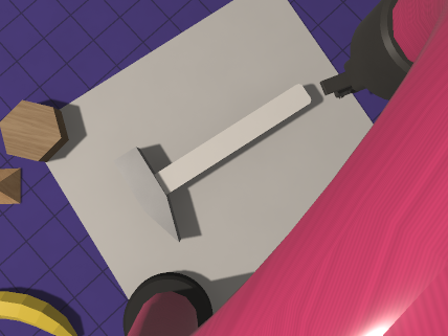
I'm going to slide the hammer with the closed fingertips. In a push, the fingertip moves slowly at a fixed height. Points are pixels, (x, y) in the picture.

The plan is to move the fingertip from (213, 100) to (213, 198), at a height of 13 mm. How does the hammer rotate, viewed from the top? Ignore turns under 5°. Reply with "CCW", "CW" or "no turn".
CW
